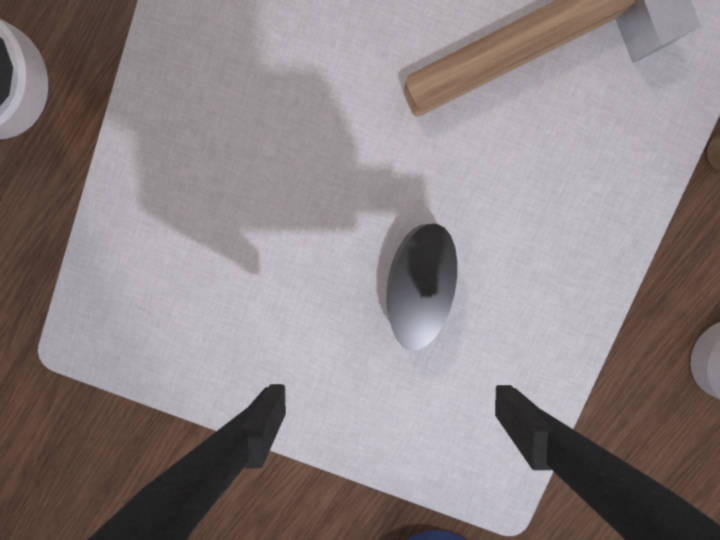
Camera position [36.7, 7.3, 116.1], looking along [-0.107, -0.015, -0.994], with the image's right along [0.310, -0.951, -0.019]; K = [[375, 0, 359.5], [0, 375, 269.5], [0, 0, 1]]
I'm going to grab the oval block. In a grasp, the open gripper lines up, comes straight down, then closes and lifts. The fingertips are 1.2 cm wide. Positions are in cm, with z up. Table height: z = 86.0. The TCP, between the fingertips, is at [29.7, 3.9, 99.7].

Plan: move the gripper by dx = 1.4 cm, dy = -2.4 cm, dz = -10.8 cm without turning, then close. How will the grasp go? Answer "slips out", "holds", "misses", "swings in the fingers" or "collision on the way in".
holds
